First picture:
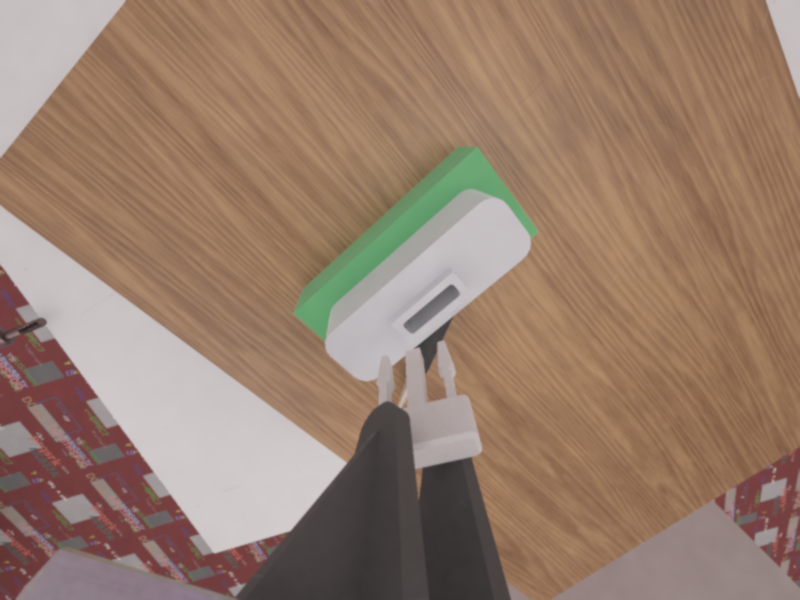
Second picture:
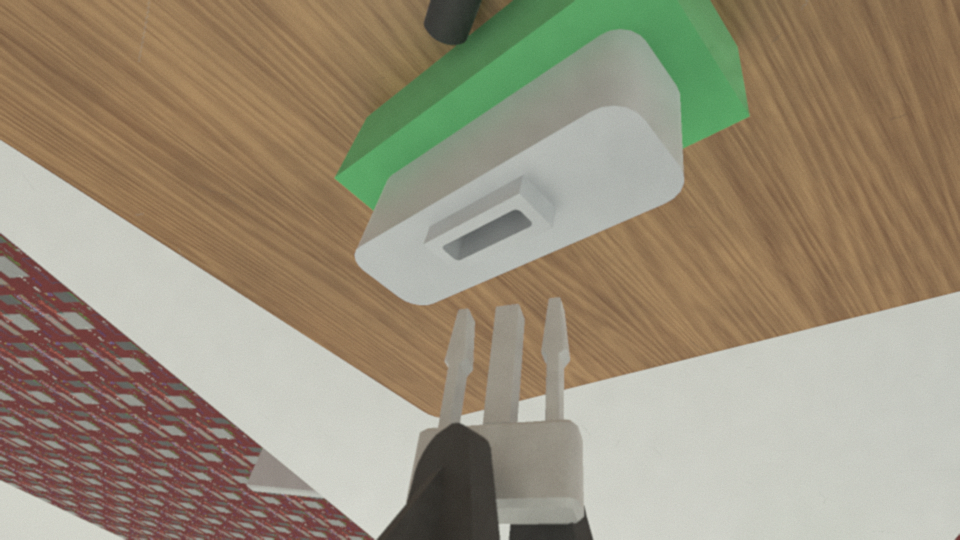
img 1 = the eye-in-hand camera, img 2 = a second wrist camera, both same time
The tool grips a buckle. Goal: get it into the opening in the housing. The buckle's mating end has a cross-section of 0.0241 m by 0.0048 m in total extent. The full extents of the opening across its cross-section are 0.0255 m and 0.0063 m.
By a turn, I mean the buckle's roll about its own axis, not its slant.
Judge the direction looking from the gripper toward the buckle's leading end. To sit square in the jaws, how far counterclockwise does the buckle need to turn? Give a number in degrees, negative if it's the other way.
+32

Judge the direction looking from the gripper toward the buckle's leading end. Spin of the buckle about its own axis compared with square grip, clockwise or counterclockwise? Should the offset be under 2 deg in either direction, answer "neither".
Clockwise

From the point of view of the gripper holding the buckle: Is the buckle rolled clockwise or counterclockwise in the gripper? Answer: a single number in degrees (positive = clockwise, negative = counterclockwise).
+32
